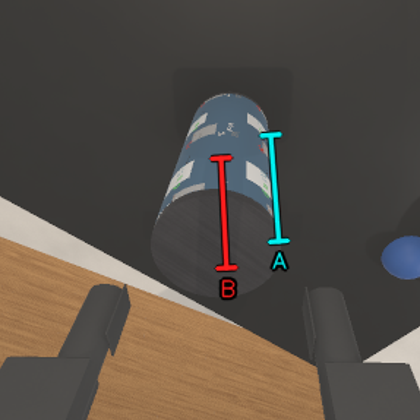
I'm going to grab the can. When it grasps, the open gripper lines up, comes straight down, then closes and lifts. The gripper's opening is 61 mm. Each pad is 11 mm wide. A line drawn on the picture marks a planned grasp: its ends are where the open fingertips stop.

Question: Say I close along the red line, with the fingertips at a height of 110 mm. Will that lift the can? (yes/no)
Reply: yes
